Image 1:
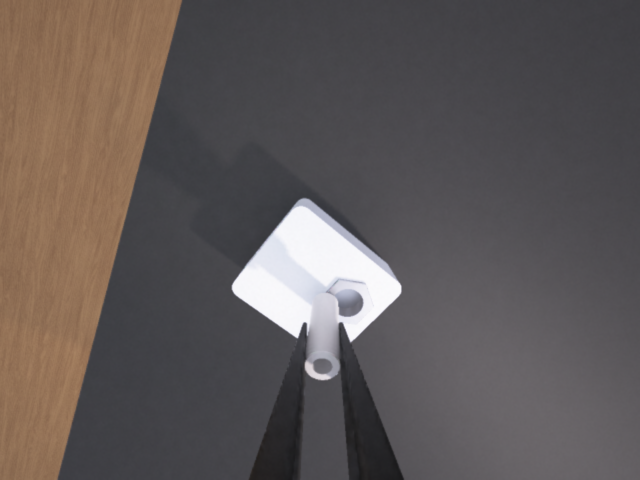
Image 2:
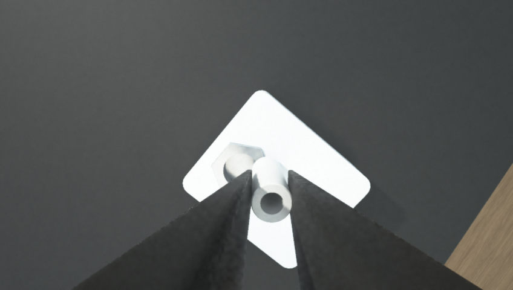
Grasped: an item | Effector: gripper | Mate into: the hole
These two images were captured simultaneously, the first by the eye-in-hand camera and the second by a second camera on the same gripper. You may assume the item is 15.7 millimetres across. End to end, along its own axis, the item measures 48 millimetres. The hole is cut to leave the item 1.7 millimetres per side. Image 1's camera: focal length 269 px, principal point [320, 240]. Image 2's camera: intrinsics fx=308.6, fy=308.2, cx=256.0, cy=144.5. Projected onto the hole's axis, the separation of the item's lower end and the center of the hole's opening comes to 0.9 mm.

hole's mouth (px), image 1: [347, 303]
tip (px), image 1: [324, 304]
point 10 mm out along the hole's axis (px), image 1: [349, 312]
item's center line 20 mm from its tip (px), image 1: [324, 325]
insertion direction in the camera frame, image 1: [0.01, -0.29, 0.96]
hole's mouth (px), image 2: [240, 171]
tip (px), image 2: [266, 171]
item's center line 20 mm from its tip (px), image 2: [268, 182]
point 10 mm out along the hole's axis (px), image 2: [239, 176]
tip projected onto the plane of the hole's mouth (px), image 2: [266, 170]
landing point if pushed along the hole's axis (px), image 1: [324, 303]

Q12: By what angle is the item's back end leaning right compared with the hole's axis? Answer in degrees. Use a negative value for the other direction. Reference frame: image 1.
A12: -2

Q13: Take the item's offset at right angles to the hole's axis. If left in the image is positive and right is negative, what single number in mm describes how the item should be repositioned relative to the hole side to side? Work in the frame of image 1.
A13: -13.6 mm

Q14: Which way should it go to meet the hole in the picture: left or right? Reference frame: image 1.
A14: Right

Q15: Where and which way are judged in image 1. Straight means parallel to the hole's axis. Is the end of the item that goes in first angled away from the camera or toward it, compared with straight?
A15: toward

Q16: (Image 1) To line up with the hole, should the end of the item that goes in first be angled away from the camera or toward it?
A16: away

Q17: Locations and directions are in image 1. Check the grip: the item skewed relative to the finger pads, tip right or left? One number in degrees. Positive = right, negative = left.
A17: +2
